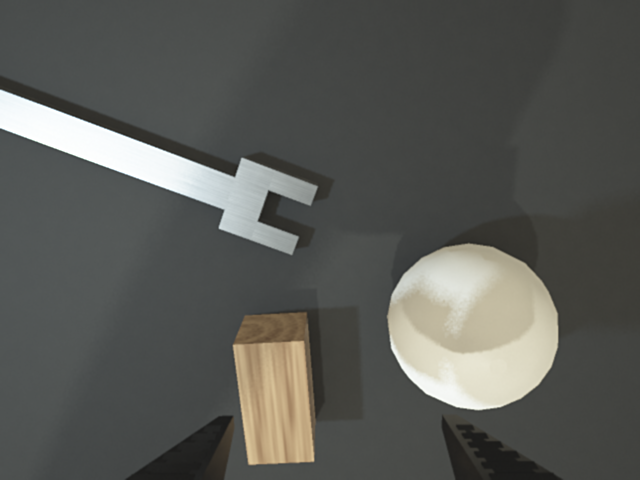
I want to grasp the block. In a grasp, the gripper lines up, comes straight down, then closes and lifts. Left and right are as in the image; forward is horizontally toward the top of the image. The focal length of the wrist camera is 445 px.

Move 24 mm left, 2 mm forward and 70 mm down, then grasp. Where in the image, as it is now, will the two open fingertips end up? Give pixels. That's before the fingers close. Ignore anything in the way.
[210, 313] and [346, 312]

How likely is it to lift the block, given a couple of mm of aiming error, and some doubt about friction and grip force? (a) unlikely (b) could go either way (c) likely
a

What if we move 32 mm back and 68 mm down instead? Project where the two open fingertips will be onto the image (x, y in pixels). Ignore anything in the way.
[267, 382] and [398, 381]

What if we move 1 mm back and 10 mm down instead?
[240, 401] and [433, 400]

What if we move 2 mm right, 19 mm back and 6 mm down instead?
[248, 461] and [440, 460]

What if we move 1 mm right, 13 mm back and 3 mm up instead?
[237, 467] and [444, 466]
